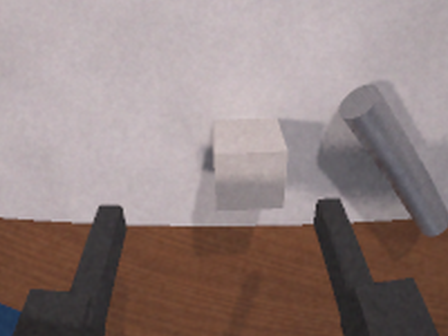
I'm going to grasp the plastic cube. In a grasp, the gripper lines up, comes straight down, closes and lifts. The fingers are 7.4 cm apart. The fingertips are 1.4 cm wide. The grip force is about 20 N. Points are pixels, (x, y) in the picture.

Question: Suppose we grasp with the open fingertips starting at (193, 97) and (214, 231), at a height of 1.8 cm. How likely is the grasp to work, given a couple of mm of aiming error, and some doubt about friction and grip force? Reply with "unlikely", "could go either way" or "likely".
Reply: could go either way
